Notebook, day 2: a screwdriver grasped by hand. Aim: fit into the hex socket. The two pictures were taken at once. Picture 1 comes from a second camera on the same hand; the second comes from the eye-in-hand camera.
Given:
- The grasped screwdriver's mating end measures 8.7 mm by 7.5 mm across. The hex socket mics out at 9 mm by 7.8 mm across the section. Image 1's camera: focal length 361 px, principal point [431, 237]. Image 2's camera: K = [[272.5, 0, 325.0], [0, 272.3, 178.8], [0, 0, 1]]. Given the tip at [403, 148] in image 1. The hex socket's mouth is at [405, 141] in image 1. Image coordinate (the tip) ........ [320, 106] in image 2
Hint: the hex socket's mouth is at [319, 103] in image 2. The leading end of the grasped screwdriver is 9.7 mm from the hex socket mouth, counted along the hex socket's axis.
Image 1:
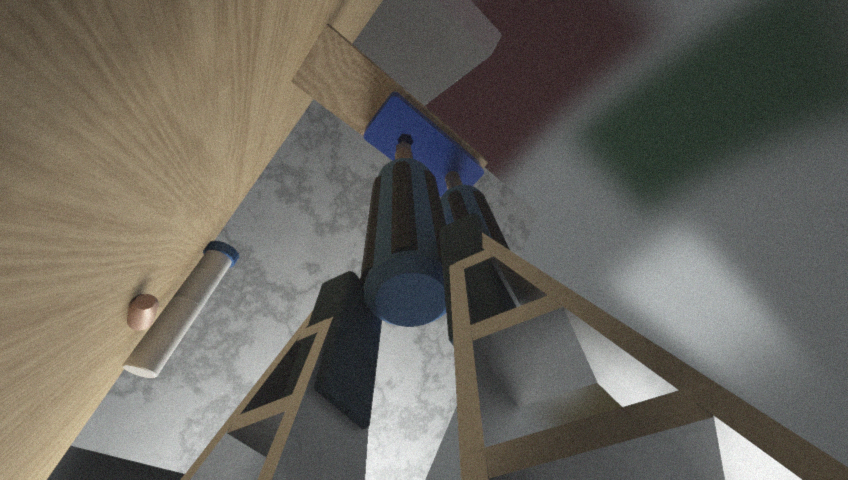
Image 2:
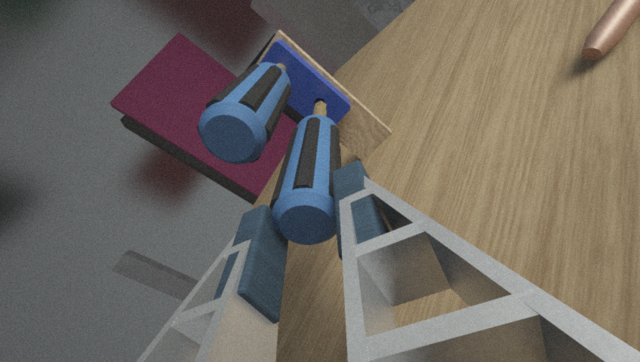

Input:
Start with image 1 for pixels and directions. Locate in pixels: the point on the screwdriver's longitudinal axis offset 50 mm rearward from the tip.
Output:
[405, 189]
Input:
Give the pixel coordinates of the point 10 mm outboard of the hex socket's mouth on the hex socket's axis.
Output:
[405, 147]
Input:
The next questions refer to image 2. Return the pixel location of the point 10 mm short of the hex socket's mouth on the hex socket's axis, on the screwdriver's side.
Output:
[318, 108]
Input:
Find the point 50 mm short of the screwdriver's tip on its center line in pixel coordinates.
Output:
[316, 138]
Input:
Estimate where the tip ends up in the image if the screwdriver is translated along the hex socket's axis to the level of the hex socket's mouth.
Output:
[321, 102]
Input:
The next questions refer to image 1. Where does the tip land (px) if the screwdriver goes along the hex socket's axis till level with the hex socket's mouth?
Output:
[403, 143]
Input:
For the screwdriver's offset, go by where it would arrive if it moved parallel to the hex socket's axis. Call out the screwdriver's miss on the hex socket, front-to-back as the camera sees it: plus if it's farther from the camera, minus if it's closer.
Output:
+1 mm
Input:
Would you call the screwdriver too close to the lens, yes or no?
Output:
No
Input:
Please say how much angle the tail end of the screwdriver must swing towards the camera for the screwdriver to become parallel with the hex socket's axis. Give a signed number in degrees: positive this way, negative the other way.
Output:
0
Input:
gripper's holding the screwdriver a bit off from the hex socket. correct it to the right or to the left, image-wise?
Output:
to the right
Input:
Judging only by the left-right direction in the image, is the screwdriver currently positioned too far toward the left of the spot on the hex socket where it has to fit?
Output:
Yes
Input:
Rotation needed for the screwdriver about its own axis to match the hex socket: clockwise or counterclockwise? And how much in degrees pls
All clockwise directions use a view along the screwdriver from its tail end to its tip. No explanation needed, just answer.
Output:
counterclockwise, 21°
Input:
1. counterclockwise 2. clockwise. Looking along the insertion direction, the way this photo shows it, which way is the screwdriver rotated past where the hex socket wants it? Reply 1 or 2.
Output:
2
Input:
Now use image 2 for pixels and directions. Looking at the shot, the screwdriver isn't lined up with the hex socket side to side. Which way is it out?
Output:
Right
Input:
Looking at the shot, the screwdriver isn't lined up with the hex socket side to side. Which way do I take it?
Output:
Left
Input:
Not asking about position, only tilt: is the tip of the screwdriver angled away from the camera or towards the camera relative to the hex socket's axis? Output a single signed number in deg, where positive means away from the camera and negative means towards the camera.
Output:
0
